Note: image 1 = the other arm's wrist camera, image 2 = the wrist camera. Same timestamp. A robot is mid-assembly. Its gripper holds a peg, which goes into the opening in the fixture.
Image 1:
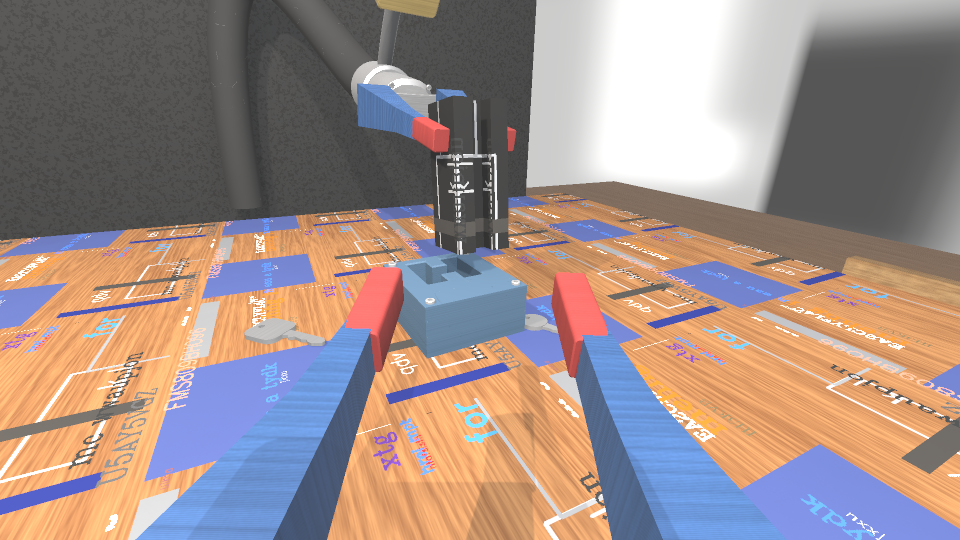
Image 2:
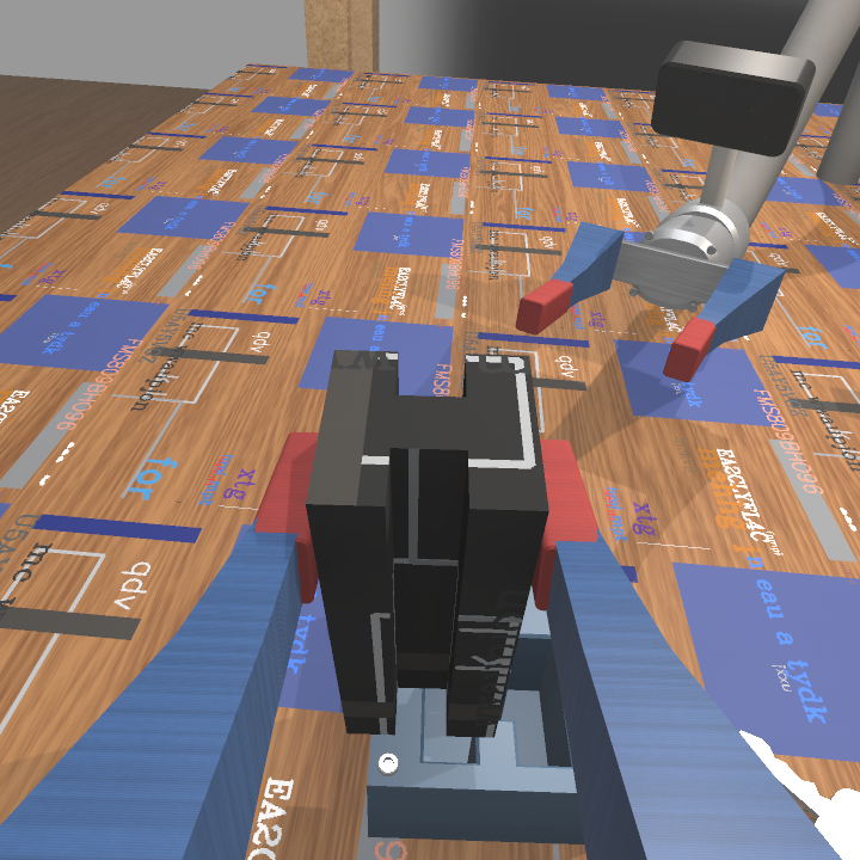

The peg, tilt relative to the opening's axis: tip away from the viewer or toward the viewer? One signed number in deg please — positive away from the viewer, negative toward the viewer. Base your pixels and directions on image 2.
7
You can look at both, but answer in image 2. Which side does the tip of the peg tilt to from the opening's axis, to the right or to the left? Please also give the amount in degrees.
0°
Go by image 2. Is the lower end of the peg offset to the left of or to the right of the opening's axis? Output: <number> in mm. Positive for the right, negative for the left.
-22.0
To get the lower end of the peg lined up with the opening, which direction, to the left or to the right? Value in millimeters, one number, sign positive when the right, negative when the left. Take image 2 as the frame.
22.0
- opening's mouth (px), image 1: [444, 268]
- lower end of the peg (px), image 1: [471, 246]
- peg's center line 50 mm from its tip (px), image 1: [468, 177]
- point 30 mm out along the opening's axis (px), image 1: [443, 228]
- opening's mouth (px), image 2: [493, 693]
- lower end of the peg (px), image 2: [422, 665]
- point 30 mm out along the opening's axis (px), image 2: [505, 635]
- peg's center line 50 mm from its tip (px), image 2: [425, 570]
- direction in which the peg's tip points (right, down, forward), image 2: [-0.02, 0.69, 0.72]
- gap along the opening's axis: 13.5 mm
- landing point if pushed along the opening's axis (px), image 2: [420, 690]
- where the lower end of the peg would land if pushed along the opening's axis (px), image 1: [471, 263]
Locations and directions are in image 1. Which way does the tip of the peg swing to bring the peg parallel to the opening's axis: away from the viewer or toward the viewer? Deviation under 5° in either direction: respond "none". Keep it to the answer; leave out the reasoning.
away
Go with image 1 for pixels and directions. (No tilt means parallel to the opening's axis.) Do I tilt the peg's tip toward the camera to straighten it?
No.
